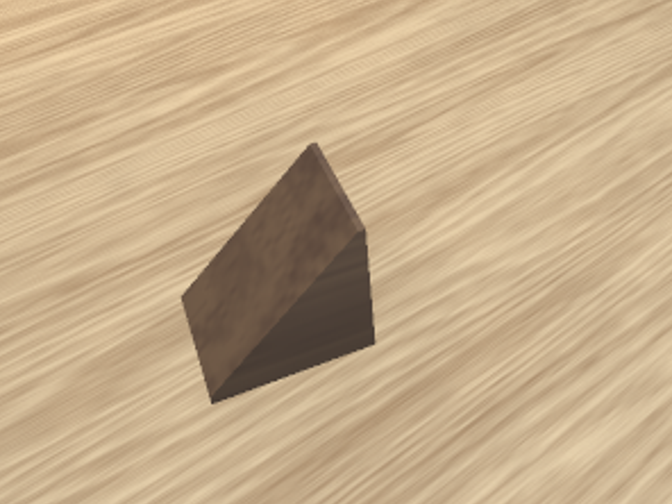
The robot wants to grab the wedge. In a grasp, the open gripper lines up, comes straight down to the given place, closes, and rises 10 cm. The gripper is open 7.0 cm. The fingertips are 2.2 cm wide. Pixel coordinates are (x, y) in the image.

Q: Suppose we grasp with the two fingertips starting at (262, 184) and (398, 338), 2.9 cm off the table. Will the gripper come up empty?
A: No
